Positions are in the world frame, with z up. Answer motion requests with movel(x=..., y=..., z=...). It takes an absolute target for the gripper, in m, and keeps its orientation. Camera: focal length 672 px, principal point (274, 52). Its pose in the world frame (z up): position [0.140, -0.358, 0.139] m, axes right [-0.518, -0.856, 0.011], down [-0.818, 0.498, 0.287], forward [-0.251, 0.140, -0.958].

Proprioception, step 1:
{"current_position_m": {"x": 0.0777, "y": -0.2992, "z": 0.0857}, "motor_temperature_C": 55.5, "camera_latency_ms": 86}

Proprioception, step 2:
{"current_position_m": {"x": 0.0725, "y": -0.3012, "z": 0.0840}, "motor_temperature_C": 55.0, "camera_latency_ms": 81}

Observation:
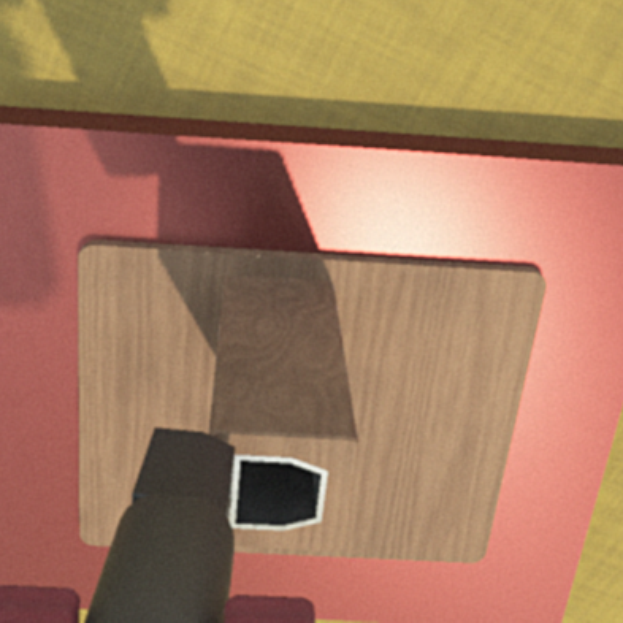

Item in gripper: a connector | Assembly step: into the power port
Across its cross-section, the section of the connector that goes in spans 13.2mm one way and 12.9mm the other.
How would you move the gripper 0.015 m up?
movel(x=0.0725, y=-0.3012, z=0.0990)
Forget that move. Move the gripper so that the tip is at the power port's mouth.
movel(x=0.0583, y=-0.3083, z=0.0813)
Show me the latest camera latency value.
81 ms
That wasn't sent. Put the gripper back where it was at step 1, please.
movel(x=0.0777, y=-0.2992, z=0.0857)
